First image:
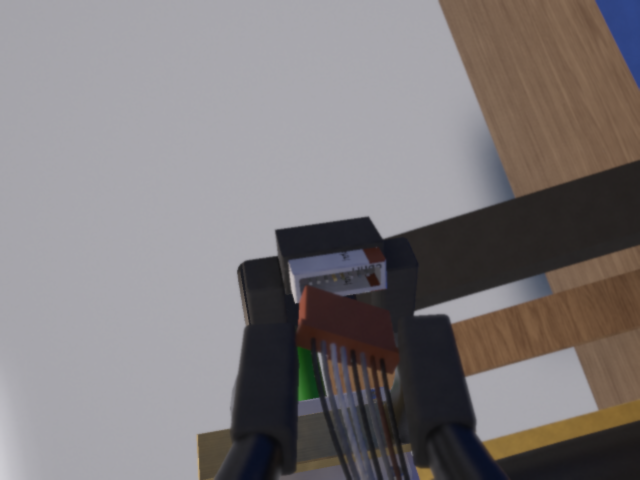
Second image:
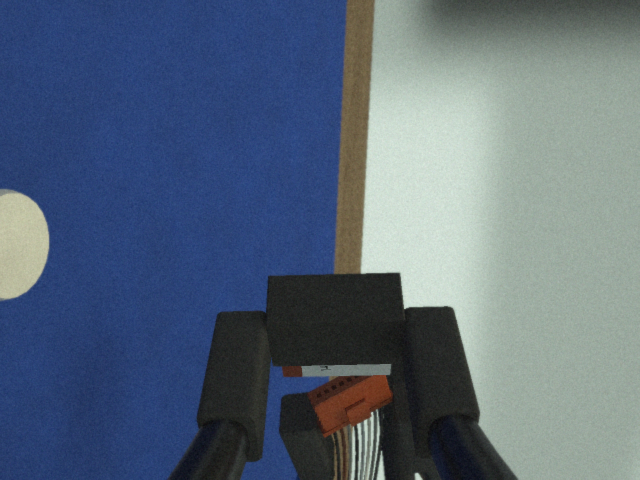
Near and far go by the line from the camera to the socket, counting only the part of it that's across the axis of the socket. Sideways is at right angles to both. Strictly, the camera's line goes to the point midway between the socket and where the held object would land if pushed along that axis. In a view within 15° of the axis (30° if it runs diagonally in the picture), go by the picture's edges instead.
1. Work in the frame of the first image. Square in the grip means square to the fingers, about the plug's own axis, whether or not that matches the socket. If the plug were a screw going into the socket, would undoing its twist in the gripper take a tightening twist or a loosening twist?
It would take a loosening twist of 23.7 degrees.
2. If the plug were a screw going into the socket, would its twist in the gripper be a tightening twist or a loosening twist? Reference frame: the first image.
It would be a tightening twist of 23.7 degrees.
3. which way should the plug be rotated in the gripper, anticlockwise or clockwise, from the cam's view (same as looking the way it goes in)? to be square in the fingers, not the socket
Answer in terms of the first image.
anticlockwise
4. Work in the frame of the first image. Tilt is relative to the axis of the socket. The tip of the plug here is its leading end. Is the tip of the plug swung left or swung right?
It's swung right.
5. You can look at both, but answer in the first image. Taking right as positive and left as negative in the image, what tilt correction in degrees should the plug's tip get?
-9.2°
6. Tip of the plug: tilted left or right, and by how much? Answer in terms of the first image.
Right by 9.2°
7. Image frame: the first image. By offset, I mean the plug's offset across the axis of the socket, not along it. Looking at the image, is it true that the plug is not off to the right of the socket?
Yes
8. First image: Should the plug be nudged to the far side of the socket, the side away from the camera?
Yes
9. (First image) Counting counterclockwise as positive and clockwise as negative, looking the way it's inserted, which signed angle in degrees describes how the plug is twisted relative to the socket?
-24.5°
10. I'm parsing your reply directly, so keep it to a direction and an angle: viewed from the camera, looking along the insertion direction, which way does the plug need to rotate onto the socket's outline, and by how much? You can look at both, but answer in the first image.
counterclockwise 24.5°
